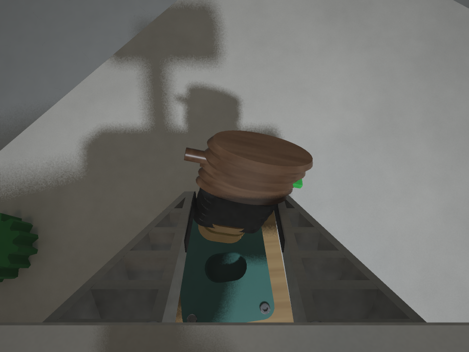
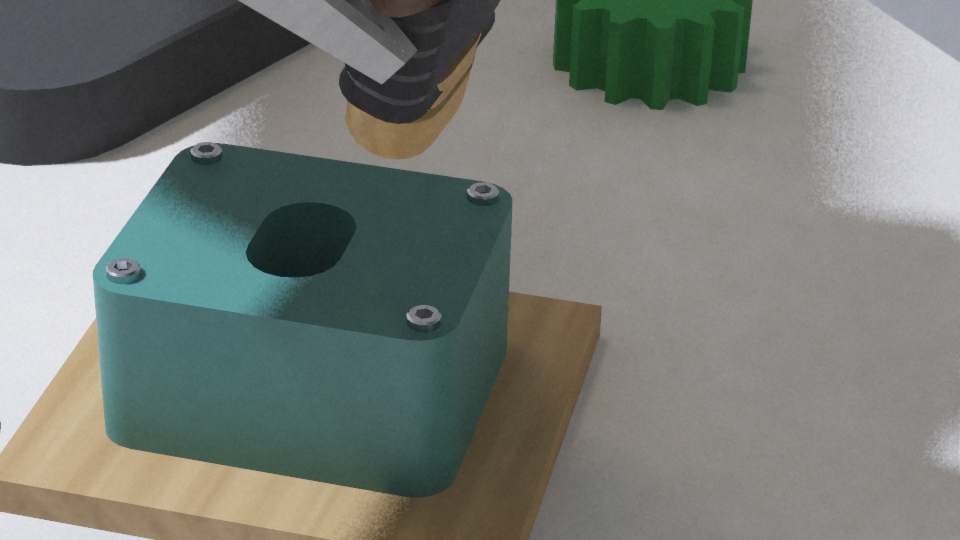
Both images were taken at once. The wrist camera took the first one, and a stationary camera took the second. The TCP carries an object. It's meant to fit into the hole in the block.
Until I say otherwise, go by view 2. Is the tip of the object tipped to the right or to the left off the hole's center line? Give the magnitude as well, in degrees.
left, 8°
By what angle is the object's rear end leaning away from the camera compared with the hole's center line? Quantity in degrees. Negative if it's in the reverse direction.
-21
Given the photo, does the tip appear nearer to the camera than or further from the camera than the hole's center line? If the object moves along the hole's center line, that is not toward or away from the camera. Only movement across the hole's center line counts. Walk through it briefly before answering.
Tip at (403, 109), hole at (301, 238)
Gap along the axis ≈ 28.1 mm
Pushed straight in, it lands at (402, 256)
Its miss has a component of 18.0 px nearer to the camera
Scale that way ≈ 3.16 px/mm
Offset = 18.0 / 3.16 = 5.7 mm
Answer: nearer
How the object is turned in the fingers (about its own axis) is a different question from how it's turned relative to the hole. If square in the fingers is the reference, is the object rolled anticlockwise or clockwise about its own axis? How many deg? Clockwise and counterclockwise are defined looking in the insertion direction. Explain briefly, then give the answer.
Across its tip, its midline runs from (365, 88) to (442, 129)
Square in the fingers, that would run from (364, 89) to (443, 128)
So it's rolled about 2° clockwise
Answer: clockwise, 2°
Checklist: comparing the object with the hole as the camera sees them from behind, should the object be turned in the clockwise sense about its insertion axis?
No
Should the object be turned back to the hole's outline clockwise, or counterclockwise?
counterclockwise
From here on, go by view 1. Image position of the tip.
(220, 228)
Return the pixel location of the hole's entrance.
(225, 266)
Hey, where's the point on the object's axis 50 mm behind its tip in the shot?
(250, 173)
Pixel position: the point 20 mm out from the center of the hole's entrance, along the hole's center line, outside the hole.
(224, 265)
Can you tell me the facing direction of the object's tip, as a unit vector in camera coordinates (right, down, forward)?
[-0.26, 0.55, 0.79]
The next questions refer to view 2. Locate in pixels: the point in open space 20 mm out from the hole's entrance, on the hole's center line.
(299, 135)
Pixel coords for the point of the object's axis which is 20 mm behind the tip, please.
(423, 25)
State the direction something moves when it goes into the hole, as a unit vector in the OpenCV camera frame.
[-0.03, 0.84, 0.54]
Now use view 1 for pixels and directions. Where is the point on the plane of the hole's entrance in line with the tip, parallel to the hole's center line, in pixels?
(222, 235)
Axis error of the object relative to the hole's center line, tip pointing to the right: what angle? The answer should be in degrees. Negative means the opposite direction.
-16
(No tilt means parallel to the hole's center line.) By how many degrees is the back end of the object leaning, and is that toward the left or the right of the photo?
16°, toward the right.
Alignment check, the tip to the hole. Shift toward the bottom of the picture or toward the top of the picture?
down
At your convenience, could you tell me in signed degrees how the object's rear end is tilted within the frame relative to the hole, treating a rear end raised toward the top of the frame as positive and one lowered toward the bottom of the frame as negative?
+16°
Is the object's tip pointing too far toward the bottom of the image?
Yes
